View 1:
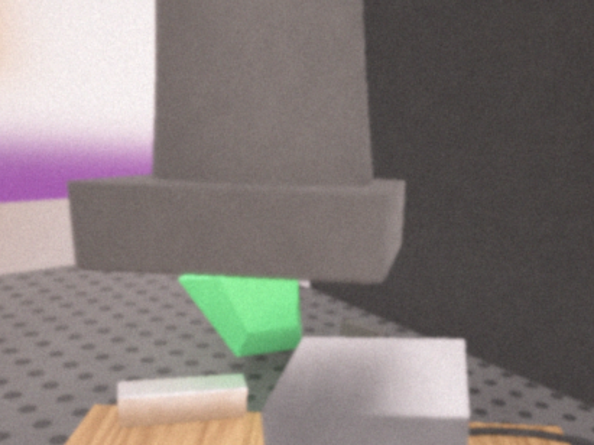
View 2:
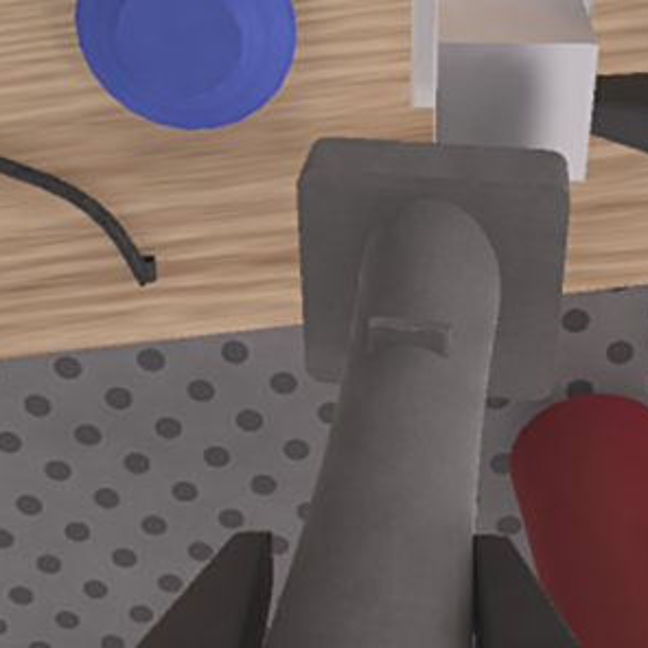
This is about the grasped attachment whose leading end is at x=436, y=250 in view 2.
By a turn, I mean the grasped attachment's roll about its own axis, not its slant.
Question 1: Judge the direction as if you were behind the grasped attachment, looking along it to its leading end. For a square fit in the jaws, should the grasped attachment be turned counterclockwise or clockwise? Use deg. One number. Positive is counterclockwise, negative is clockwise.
0
